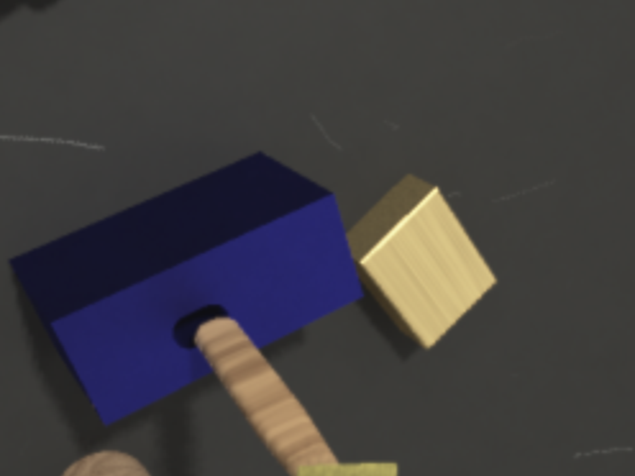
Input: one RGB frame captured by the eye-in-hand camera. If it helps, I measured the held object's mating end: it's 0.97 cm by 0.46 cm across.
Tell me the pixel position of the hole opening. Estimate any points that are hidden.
(201, 326)
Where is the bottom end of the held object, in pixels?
(211, 326)
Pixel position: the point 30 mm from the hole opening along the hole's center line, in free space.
(256, 382)
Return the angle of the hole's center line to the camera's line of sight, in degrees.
30°
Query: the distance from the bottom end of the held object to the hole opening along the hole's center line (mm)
2 mm
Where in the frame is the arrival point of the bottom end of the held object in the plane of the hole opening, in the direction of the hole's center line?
(207, 323)
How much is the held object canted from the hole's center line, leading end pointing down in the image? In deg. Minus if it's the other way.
0
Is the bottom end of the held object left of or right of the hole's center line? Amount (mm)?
right, 2 mm
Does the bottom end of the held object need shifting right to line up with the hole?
no
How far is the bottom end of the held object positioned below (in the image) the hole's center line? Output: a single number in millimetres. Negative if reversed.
0
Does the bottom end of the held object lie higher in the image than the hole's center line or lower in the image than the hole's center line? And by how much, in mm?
0 mm
